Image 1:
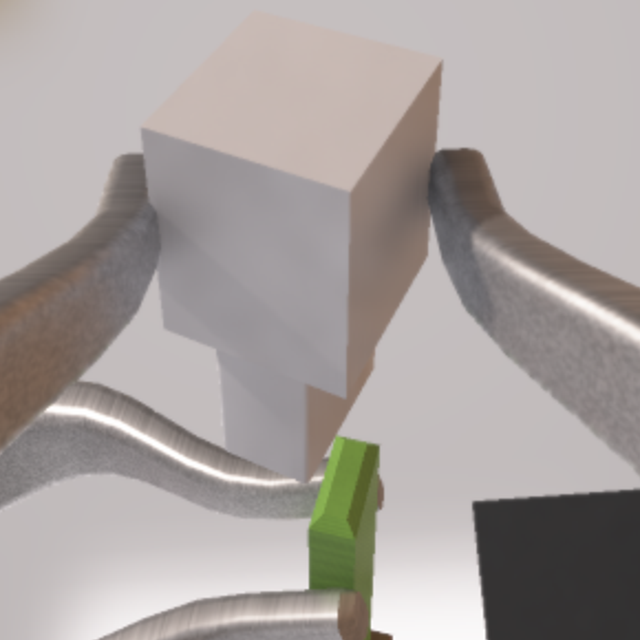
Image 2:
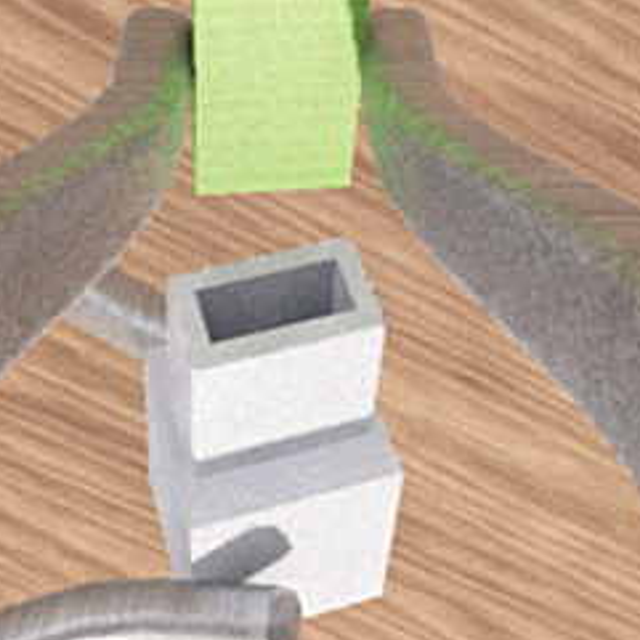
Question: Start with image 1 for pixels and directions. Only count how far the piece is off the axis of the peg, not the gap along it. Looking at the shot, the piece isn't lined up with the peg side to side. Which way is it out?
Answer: Left

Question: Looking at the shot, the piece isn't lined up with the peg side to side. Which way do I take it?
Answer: Right

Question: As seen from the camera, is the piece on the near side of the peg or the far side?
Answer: far

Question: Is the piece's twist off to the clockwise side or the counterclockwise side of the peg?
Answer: clockwise

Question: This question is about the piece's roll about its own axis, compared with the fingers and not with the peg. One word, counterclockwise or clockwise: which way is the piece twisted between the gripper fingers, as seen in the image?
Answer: clockwise
